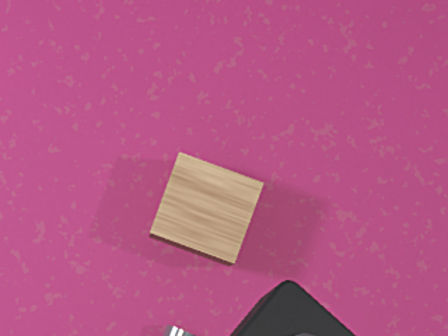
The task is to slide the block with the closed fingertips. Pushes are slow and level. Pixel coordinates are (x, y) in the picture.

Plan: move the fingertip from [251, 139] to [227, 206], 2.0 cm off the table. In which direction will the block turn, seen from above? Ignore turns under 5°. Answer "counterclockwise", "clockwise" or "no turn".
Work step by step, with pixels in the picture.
In the picture, it goes mostly down.
The center of mass is at [204, 210].
The push's line passes right of the center of mass.
Pushing down, right of the center of mass, turns it clockwise.
Answer: clockwise
